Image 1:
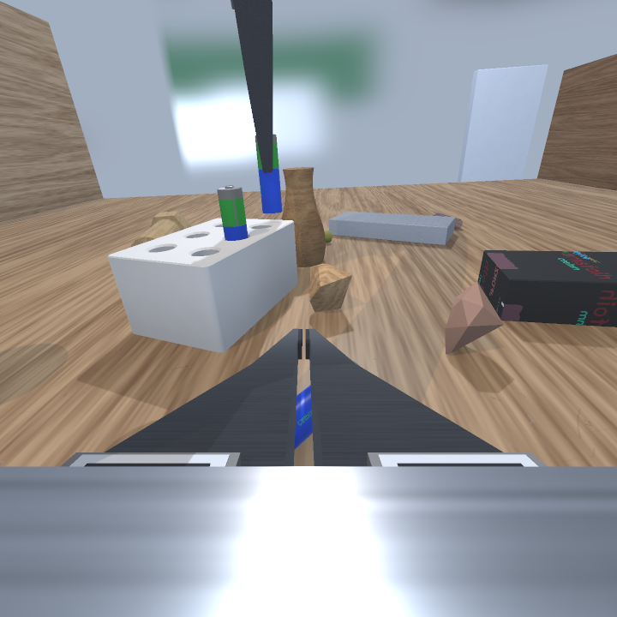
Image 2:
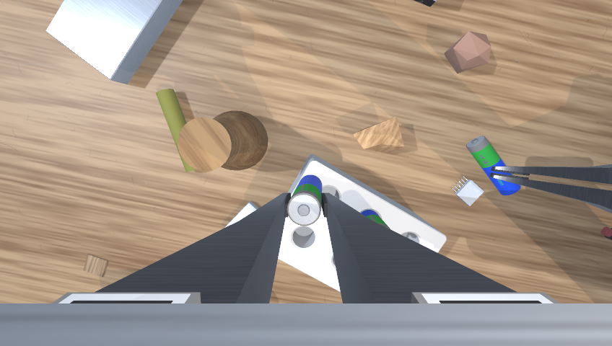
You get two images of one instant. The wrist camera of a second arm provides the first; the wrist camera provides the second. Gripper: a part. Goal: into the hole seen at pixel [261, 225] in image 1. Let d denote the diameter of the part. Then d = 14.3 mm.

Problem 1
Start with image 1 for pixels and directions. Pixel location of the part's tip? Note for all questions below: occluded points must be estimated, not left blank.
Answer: (272, 212)
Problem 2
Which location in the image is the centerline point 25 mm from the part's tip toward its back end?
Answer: (269, 175)
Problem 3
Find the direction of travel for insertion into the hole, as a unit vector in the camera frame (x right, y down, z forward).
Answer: [0.05, 0.90, 0.44]
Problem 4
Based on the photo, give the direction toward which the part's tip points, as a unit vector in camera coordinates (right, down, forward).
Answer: [0.06, 0.93, 0.37]
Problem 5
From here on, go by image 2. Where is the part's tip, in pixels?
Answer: (310, 186)
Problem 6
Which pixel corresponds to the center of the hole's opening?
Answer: (327, 198)
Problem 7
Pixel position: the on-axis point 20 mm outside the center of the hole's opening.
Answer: (330, 207)
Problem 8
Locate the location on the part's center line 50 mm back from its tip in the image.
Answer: (303, 209)
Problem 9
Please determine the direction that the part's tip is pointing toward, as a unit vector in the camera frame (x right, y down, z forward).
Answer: [0.07, -0.15, 0.99]
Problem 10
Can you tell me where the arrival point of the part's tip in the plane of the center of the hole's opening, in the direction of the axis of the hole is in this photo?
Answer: (310, 184)
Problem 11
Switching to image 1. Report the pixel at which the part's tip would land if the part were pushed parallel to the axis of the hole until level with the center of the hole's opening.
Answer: (273, 221)
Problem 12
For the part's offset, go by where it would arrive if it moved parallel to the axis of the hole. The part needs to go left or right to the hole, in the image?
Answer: Left
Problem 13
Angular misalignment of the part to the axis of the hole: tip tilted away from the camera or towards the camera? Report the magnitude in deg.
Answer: Towards, 4°
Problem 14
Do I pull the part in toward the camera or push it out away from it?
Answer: Pull it in toward the camera, 11 mm.
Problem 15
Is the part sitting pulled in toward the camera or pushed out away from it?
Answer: Pushed out away from the camera, 11 mm.
